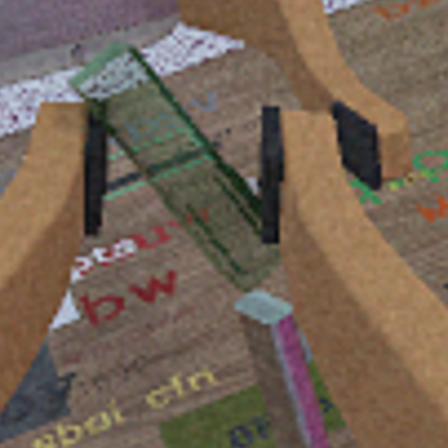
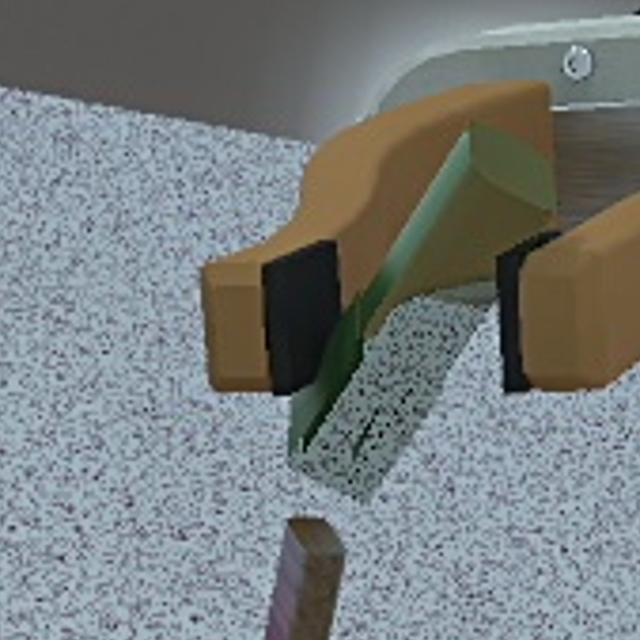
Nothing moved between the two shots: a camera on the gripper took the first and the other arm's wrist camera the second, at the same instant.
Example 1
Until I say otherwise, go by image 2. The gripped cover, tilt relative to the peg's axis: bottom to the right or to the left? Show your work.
Bottom at [327, 451]
30 mm back along its center line: [476, 220]
If it were straight, that would be at [383, 171]
The difference has a component of 100.6 px to the right
At about 10.24 px/mm, that's 100.6 / 10.24 = 9.8 mm
Its top leans asin(9.8 / 30) = 19° that way, so its bottom points to the left
So: Left

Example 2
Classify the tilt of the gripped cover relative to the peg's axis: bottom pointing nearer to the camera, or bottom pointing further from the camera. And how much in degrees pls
Further, 9°

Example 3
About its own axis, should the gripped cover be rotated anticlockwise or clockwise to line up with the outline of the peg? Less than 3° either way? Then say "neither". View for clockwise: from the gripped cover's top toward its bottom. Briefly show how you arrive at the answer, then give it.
Across its bottom, its midline runs from [287, 432] to [368, 471]
Matched to the peg, that would run from [287, 438] to [367, 465]
So it's rolled about 13° clockwise
So: Anticlockwise

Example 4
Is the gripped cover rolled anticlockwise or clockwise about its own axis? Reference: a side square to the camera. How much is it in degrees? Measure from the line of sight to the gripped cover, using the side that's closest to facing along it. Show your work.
Across its bottom, its midline runs from [287, 432] to [368, 471]
Square to the camera, that would run from [289, 426] to [366, 476]
So it's rolled about 16° anticlockwise
So: Anticlockwise, 16°

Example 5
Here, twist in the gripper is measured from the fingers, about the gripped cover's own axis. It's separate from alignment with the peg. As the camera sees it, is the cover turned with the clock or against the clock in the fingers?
against

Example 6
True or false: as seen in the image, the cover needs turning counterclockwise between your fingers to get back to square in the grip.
False

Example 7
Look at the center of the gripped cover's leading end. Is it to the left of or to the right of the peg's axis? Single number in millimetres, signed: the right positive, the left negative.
-0.6

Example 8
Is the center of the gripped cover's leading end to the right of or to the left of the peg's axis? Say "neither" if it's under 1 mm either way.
neither

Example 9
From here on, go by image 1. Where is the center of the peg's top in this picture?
[263, 306]

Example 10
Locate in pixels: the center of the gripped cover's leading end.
[255, 259]

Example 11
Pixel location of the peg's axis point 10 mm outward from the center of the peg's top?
[246, 249]

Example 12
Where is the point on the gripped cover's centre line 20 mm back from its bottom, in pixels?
[173, 155]

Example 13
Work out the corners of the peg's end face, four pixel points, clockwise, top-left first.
[230, 305], [256, 287], [296, 308], [270, 327]

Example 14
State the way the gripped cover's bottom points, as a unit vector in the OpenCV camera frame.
[0.60, 0.77, 0.20]

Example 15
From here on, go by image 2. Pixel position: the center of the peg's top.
[316, 535]

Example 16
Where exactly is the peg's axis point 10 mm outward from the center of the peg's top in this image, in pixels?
[334, 448]

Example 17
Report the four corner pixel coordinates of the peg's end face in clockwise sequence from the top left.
[282, 515], [327, 518], [351, 556], [305, 553]

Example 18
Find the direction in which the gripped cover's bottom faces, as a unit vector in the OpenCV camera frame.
[-0.43, 0.72, 0.55]

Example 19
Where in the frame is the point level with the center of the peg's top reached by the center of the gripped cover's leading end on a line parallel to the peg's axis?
[312, 528]

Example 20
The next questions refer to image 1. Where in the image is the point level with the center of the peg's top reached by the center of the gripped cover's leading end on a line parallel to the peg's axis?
[270, 310]

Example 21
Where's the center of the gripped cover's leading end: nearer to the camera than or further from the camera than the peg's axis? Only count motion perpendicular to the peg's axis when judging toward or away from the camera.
Nearer

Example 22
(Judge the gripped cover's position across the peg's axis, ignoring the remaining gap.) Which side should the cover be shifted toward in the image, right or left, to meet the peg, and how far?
Left, 0.9 mm

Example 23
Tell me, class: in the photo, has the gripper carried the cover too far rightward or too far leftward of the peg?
It has carried it too far rightward.
